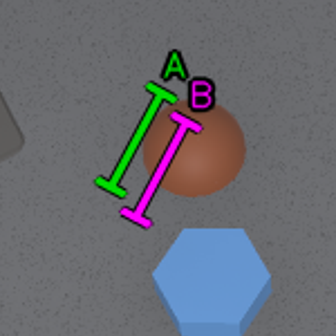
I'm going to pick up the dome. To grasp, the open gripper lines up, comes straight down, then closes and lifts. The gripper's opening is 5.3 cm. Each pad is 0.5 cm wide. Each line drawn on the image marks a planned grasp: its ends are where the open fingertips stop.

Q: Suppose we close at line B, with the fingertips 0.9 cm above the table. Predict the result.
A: A finger hits the dome on the way in.
